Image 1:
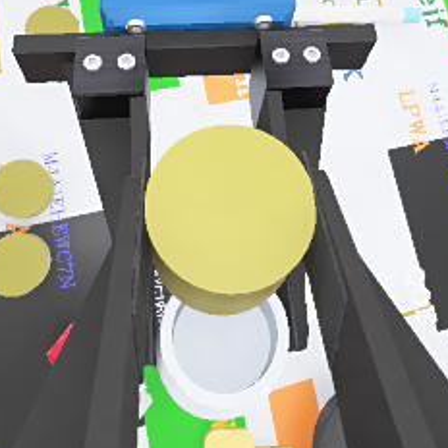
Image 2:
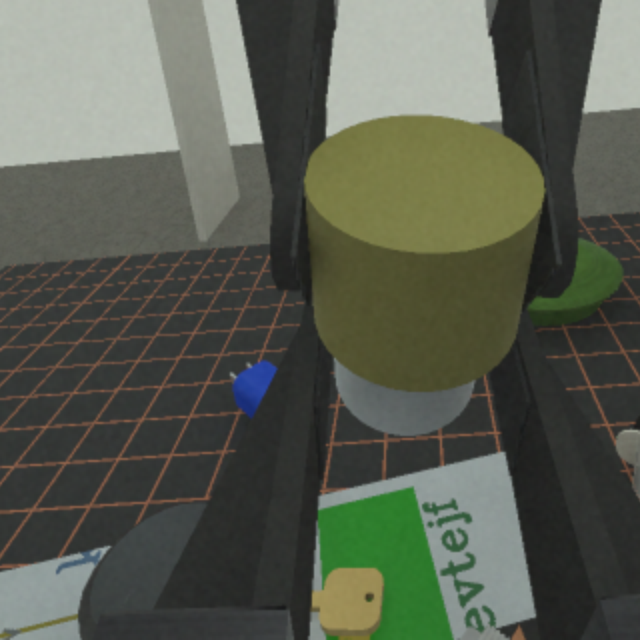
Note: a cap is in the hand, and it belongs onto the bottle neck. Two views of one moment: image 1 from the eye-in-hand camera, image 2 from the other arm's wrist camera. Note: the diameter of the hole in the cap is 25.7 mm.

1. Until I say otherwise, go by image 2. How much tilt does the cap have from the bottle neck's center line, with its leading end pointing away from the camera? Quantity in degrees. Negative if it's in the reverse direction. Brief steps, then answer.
Leading end at (416, 303)
20 mm back along its center line: (422, 192)
If it were straight, that would be at (424, 192)
The difference has a component of 0.7 px farther from the camera
At about 4.77 px/mm, that's 0.7 / 4.77 = 0.1 mm
Its back end leans asin(0.1 / 20) = 0° that way
=> 0

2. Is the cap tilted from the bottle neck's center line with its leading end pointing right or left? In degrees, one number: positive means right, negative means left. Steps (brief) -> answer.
Leading end at (416, 303)
20 mm back along its center line: (422, 192)
If it were straight, that would be at (424, 192)
The difference has a component of 1.5 px left
At about 7.94 px/mm, that's 1.5 / 7.94 = 0.2 mm
Its back end leans asin(0.2 / 20) = 1° that way, so its leading end points right
=> +1

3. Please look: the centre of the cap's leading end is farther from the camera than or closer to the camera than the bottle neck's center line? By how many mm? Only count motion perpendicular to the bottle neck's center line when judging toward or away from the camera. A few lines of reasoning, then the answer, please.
Leading end at (416, 303), bottle neck at (413, 239)
Gap along the axis ≈ 2.9 mm
Pushed straight on, it lands at (415, 317)
Its miss has a component of 77.3 px closer to the camera
Scale that way ≈ 4.52 px/mm
Offset = 77.3 / 4.52 = 17.1 mm
=> 17.1 mm closer
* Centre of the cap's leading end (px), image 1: (222, 238)
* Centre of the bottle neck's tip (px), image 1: (225, 332)
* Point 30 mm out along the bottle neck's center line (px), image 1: (237, 305)
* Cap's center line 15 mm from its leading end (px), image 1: (227, 216)
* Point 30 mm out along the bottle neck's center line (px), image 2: (423, 82)
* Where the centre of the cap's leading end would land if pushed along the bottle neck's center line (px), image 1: (221, 241)
